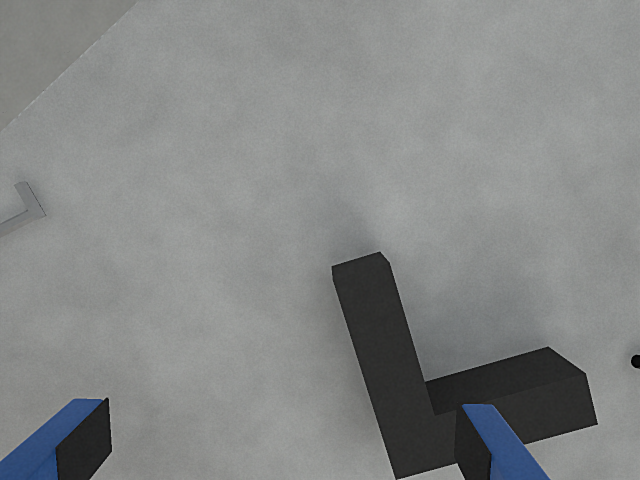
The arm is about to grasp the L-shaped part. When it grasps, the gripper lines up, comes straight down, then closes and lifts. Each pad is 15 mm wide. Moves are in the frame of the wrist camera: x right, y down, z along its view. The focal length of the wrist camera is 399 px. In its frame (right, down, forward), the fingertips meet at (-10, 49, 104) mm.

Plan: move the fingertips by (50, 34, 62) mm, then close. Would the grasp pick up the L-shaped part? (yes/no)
no

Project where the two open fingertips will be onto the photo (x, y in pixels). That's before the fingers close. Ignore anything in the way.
(308, 436) and (525, 439)

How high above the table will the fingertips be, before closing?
39 mm

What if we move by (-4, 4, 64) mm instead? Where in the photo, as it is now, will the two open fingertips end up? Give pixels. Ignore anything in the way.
(180, 362) and (393, 365)

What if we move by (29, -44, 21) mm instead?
(236, 255) and (524, 258)

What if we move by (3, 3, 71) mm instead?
(202, 356) and (407, 359)

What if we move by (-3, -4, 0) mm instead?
(100, 408) and (445, 412)

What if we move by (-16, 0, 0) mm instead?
(48, 424) and (392, 429)
